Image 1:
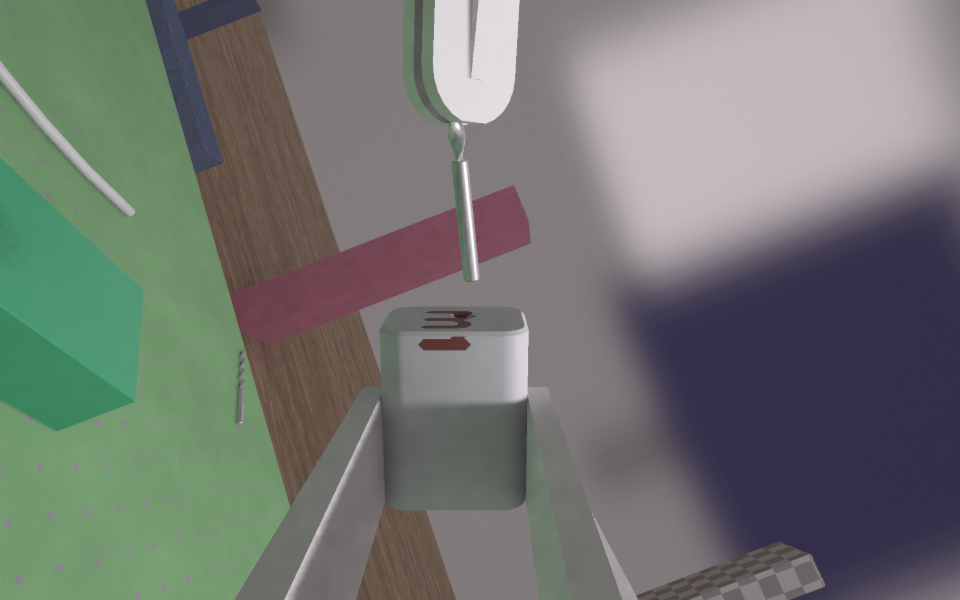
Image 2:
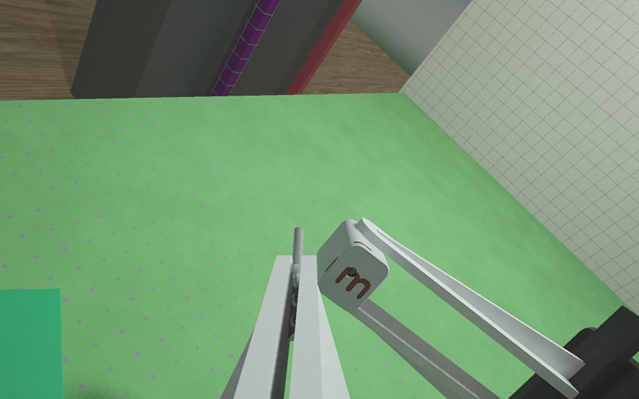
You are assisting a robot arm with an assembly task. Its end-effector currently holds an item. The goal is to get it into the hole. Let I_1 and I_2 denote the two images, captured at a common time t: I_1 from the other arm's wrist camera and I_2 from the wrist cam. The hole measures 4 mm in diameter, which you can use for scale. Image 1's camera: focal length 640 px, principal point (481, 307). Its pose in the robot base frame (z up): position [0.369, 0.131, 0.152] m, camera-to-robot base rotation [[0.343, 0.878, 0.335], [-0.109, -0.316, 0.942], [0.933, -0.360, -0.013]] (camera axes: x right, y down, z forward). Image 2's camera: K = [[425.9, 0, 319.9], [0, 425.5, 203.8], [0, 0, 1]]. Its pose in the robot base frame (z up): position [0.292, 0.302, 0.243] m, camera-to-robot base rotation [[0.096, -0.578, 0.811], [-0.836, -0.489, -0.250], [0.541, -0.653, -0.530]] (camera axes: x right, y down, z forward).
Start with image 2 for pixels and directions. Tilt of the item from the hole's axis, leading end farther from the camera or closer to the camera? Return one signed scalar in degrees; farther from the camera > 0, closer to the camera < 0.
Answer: -7.5
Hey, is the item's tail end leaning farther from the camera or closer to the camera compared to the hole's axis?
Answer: Farther
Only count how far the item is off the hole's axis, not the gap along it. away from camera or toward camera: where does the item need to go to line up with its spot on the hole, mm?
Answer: away from camera, 19 mm
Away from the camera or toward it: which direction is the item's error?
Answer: Toward the camera.
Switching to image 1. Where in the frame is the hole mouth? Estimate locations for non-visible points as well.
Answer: (464, 315)
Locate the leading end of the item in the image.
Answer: (471, 280)
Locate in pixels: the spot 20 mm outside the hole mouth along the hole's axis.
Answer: (463, 202)
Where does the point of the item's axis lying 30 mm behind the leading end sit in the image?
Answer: (457, 139)
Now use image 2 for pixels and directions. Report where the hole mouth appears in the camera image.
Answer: (351, 272)
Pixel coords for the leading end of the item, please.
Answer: (298, 230)
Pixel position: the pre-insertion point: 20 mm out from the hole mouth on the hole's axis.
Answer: (357, 297)
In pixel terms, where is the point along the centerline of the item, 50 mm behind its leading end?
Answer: (295, 316)
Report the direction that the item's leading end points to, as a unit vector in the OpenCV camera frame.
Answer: [-0.03, -0.38, 0.92]
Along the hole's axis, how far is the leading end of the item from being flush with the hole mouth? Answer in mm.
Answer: 1 mm
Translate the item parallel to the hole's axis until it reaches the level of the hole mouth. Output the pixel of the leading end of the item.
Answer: (298, 229)
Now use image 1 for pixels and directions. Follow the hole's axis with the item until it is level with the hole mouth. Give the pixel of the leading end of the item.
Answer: (471, 287)
